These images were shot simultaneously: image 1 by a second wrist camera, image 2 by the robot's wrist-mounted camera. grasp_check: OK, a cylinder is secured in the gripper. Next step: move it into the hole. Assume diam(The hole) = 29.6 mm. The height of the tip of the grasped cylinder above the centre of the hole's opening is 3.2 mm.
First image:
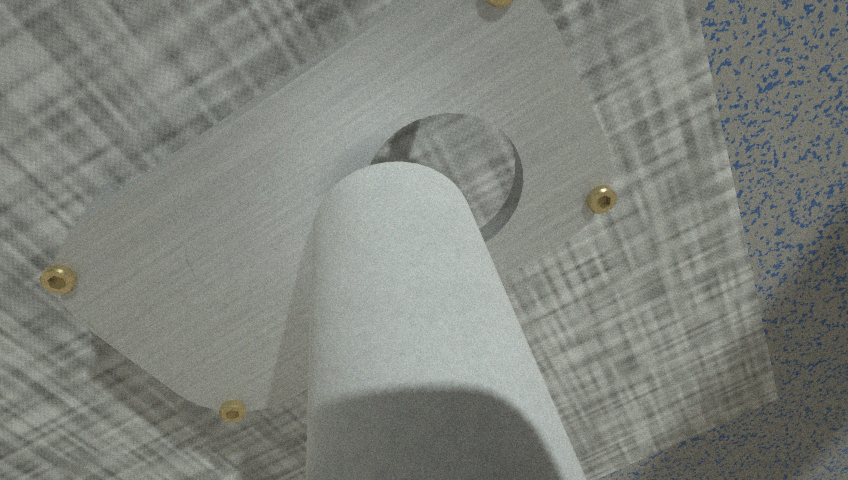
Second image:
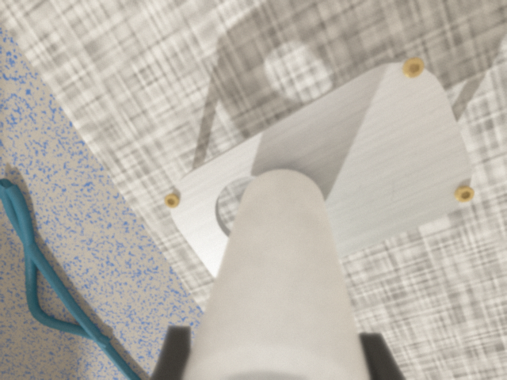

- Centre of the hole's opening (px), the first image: [445, 190]
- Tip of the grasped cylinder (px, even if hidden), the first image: [392, 228]
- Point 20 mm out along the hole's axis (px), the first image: [469, 251]
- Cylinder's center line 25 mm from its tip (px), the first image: [410, 319]
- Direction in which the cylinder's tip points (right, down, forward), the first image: [-0.15, -0.54, 0.83]
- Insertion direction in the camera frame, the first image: [-0.16, -0.54, 0.83]
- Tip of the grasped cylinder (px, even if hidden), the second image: [282, 206]
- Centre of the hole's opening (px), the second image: [254, 214]
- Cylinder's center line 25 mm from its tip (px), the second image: [280, 245]
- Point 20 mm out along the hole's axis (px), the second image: [247, 243]
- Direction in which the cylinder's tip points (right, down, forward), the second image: [0.10, -0.38, 0.92]
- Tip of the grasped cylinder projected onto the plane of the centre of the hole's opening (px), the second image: [282, 202]
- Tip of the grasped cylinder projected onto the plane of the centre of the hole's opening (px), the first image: [390, 219]

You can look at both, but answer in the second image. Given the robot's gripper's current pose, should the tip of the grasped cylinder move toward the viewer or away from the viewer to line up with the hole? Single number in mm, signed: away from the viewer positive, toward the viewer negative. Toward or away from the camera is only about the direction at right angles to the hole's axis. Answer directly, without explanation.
6.5

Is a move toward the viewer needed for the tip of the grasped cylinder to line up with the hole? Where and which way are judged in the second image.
No

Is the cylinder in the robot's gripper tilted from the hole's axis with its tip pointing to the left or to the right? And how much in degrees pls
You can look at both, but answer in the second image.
1° left
